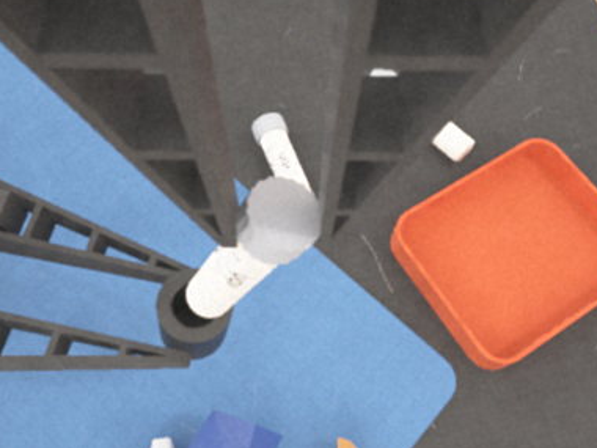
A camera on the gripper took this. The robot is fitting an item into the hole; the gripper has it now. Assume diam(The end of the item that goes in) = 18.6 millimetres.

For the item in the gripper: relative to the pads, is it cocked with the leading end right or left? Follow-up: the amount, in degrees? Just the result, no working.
left, 22 degrees
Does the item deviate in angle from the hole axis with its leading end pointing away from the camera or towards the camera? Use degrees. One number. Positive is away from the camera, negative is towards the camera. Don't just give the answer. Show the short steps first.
Leading end at (209, 295)
50 mm back along its center line: (245, 256)
If it were straight, that would be at (215, 253)
The difference has a component of 1.5 px away from the camera
At about 2.8 px/mm, that's 1.5 / 2.8 = 0.5 mm
Its rear end leans asin(0.5 / 50) = 1° that way, so its leading end points towards the camera
=> -1
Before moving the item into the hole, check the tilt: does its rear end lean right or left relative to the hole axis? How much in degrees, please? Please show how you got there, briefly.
Leading end at (209, 295)
50 mm back along its center line: (245, 256)
If it were straight, that would be at (215, 253)
The difference has a component of 30.4 px right
At about 3.0 px/mm, that's 30.4 / 3.0 = 10.1 mm
Its rear end leans asin(10.1 / 50) = 12° that way, so its leading end points left
=> right, 12 degrees
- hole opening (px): (195, 304)
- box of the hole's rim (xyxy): [171, 282, 218, 327]
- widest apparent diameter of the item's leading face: 40 px
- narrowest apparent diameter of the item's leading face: 38 px
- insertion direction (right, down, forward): [-0.19, 0.39, 0.90]
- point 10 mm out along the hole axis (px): (195, 297)
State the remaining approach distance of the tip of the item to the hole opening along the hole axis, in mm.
Hard to tell at this size: roughly 0 to 27 mm. A closer look would settle it.
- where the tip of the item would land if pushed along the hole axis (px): (207, 303)
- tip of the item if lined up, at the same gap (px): (195, 296)
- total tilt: 12 degrees
